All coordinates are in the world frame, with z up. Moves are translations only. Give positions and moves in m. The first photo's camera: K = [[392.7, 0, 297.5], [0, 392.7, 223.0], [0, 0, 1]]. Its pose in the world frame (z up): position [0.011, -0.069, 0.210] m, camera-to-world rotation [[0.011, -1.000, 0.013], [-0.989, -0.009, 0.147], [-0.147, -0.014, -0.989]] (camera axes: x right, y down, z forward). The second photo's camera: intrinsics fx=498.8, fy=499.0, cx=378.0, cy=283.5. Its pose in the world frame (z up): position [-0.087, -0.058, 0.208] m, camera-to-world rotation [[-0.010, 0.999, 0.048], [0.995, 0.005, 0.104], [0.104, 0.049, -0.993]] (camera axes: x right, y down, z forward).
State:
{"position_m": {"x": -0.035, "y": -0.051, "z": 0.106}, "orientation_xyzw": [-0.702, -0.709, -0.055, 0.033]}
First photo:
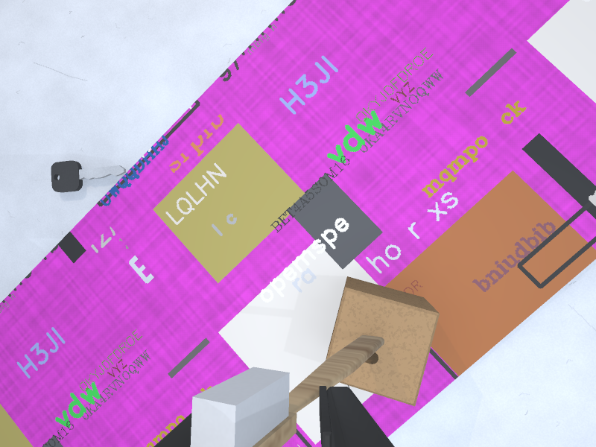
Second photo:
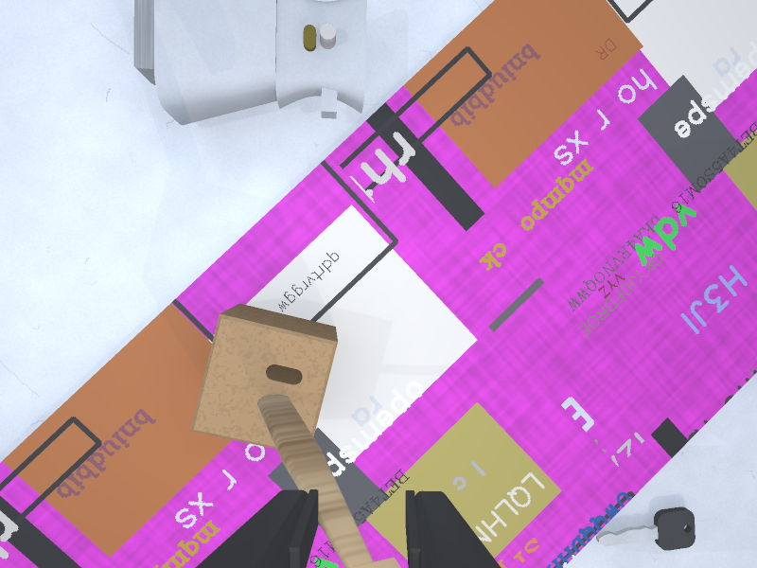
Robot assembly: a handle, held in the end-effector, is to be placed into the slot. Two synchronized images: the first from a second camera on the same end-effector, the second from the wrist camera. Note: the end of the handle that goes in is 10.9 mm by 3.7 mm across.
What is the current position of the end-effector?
{"x": -0.035, "y": -0.051, "z": 0.106}
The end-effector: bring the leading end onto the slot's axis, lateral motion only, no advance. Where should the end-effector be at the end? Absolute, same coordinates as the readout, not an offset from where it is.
{"x": -0.043, "y": -0.047, "z": 0.106}
